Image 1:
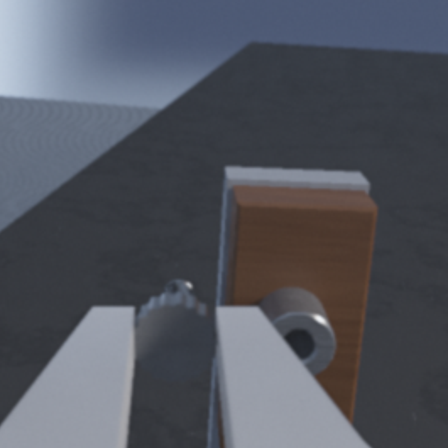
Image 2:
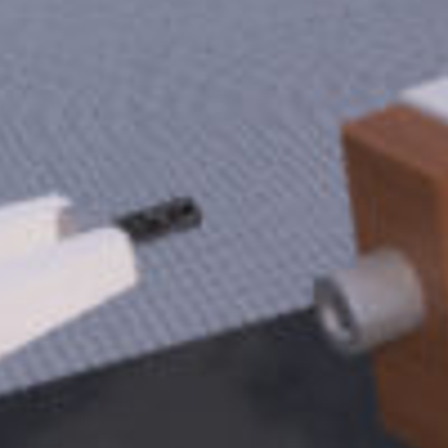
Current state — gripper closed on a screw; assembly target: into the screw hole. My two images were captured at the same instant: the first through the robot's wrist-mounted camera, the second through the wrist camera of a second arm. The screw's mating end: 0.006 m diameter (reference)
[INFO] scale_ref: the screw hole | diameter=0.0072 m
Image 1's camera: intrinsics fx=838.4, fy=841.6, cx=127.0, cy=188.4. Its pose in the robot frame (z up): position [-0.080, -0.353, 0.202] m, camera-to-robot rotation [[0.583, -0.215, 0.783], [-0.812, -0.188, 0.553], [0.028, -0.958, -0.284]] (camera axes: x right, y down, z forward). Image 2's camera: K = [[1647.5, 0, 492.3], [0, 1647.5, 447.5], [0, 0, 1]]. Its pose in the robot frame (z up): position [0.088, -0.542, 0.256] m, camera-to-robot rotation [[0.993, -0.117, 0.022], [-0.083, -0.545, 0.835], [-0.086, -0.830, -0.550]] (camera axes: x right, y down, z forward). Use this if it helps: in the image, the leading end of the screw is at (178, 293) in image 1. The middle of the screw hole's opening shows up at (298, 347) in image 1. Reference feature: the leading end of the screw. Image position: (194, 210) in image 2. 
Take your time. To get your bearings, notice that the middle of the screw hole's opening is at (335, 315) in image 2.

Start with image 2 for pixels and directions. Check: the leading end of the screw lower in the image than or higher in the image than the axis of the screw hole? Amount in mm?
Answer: higher, 25.6 mm
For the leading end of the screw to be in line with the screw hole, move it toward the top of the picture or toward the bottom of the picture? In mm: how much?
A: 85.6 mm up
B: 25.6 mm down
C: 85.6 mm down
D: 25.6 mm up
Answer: B
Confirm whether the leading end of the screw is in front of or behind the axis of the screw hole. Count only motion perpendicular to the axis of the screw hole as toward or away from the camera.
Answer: behind
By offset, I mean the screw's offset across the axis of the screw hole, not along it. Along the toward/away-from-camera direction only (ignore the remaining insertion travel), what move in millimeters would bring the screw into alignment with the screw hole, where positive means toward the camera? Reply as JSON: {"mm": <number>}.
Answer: {"mm": 15.3}
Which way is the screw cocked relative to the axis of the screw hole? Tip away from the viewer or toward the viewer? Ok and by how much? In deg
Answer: toward, 1°
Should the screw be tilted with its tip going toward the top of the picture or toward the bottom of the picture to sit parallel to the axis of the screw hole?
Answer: up
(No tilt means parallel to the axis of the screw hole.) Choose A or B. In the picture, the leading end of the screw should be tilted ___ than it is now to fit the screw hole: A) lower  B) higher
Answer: B
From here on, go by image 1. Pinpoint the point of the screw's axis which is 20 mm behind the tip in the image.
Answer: (174, 337)
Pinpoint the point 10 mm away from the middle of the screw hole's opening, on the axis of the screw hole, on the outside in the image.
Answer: (305, 370)
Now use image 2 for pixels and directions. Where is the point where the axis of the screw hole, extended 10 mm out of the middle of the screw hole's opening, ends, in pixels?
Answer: (286, 336)
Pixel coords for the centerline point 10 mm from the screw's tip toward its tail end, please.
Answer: (141, 226)
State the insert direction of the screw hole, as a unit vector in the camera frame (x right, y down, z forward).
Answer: [0.79, -0.39, 0.47]
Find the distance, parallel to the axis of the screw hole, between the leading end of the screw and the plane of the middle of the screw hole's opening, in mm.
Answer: 10.4 mm
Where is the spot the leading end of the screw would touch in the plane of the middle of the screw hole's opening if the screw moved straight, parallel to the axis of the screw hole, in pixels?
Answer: (245, 191)
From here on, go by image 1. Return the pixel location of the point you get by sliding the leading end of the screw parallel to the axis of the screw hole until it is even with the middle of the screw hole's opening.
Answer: (178, 273)
